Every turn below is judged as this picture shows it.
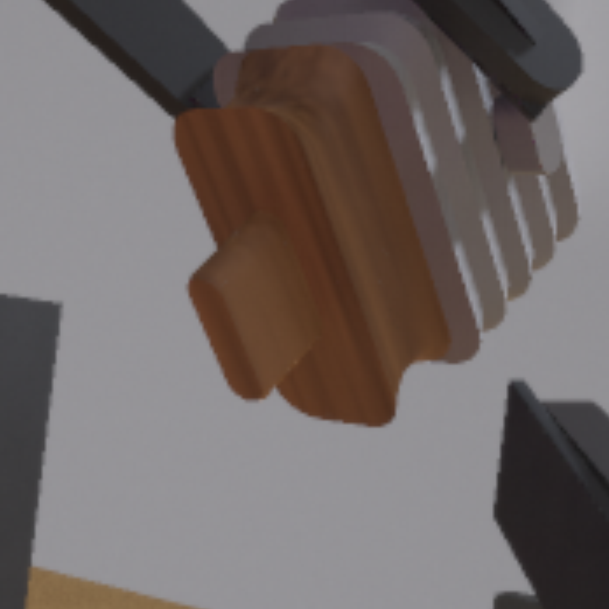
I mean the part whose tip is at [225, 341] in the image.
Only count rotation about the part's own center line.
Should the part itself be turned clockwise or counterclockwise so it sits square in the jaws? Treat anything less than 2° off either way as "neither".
counterclockwise
